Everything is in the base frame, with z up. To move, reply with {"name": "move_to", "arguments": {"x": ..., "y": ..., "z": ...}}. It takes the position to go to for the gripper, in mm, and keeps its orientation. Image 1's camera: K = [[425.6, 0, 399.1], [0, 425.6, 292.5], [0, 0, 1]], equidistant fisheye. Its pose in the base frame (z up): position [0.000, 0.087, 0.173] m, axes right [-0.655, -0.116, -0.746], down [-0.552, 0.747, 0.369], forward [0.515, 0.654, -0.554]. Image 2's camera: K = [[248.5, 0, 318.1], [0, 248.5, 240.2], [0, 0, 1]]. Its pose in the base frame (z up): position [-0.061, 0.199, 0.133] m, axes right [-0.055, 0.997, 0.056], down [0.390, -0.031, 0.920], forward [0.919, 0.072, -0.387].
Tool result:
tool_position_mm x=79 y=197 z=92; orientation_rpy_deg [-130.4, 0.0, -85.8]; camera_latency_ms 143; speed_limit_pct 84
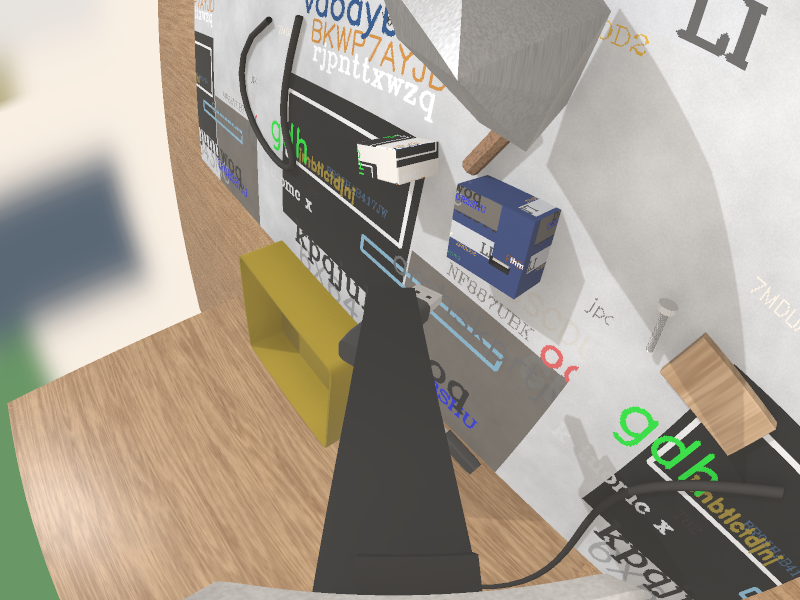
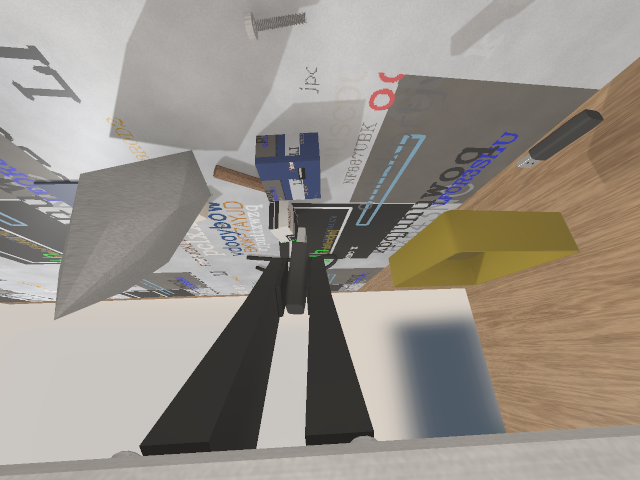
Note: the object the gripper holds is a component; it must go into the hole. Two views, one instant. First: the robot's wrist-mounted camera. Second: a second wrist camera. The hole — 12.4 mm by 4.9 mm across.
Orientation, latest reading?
[-130.4, 0.0, -85.8]

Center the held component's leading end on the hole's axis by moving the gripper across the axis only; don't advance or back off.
{"name": "move_to", "arguments": {"x": 75, "y": 198, "z": 92}}
